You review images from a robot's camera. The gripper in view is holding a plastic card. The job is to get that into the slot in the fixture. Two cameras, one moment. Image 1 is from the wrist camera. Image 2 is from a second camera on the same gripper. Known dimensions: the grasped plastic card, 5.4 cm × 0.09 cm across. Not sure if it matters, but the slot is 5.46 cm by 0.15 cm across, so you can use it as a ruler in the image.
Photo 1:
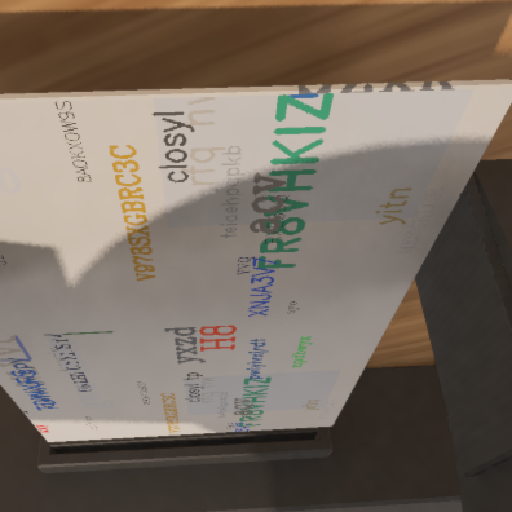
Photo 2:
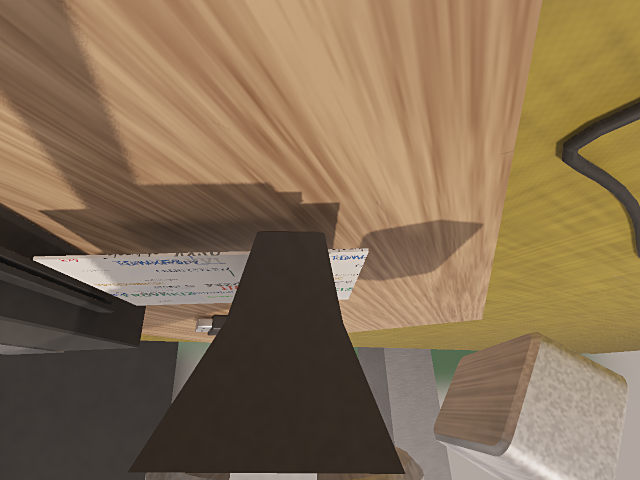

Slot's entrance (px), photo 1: [186, 442]
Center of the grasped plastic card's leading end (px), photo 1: [191, 432]
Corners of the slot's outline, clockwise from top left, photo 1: [55, 446], [314, 431], [315, 438], [54, 453]
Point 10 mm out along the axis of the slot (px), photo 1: [184, 427]
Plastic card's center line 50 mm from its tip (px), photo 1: [179, 314]
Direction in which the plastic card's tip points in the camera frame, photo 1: [-0.02, 0.55, 0.84]
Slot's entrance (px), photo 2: [65, 284]
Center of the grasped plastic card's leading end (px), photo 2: [96, 286]
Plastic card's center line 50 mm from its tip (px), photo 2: [249, 282]
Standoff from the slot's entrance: 9 mm
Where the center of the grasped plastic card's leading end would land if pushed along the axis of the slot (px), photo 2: [67, 287]
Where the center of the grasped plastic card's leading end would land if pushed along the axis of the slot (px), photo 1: [193, 445]
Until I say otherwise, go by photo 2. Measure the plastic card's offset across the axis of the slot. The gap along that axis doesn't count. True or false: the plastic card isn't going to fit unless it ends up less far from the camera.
True
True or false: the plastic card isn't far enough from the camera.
False
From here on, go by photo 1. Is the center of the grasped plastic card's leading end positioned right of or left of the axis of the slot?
Right
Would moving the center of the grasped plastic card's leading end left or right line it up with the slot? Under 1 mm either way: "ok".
Left
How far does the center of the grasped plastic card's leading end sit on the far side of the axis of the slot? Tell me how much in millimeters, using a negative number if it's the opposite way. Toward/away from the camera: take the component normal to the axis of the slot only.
-1
